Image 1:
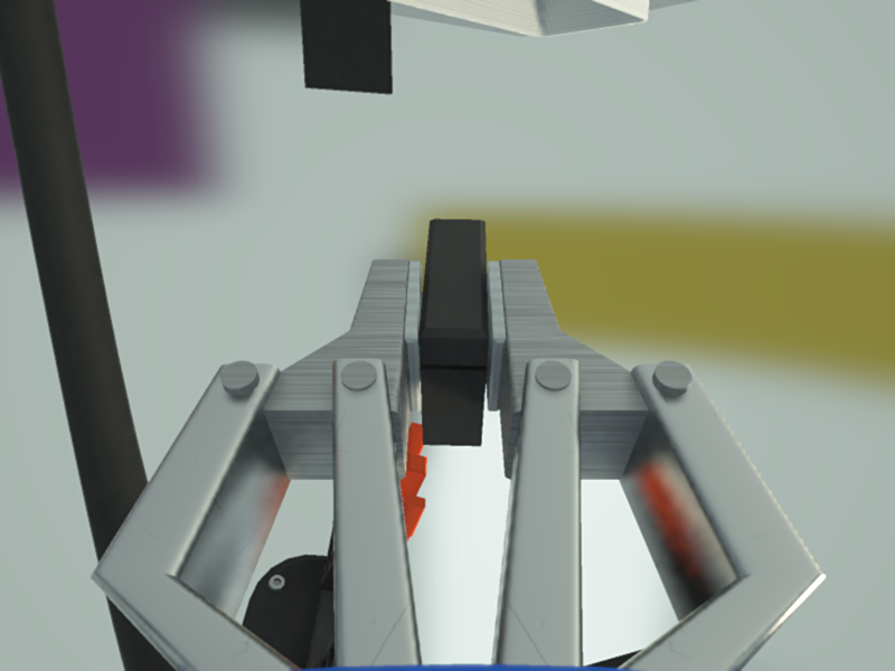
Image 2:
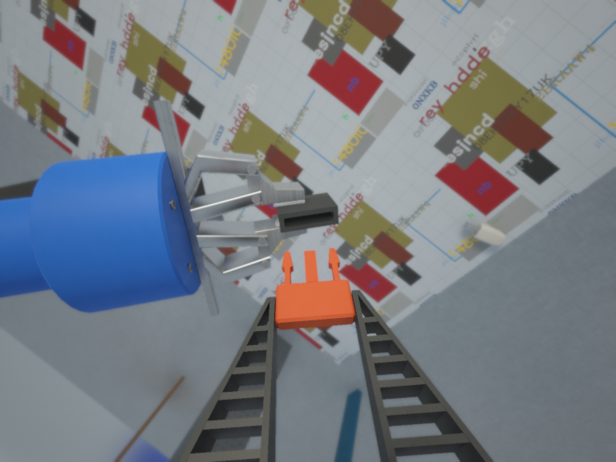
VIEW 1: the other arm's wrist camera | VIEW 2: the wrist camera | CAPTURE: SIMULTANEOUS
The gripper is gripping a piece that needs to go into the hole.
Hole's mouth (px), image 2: [309, 219]
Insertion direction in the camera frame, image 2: [-0.14, -0.39, 0.91]
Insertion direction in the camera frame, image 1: [0.00, -0.74, -0.68]
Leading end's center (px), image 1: [417, 462]
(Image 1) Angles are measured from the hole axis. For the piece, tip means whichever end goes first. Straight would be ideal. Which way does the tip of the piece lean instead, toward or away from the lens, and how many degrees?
Away from the lens, 6°
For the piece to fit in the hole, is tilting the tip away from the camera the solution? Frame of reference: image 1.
No
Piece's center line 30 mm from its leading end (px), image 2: [314, 311]
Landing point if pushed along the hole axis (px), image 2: [303, 233]
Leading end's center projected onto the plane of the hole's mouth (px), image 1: [414, 394]
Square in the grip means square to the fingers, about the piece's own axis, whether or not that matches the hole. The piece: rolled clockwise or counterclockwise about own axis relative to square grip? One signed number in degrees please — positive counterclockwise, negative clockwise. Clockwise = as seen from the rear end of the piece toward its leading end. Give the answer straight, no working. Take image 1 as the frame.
0
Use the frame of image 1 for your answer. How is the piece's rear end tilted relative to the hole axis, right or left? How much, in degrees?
Left, 19°
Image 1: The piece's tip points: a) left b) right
b
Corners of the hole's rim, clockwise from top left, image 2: [283, 218], [333, 211], [334, 220], [284, 227]
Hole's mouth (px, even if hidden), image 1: [454, 379]
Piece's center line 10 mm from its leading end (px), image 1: [404, 491]
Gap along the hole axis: 22 mm
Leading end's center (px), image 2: [309, 253]
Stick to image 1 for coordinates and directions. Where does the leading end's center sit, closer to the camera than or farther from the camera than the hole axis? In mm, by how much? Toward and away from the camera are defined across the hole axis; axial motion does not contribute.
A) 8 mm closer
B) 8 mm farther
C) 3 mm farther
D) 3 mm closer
D
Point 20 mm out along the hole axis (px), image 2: [316, 235]
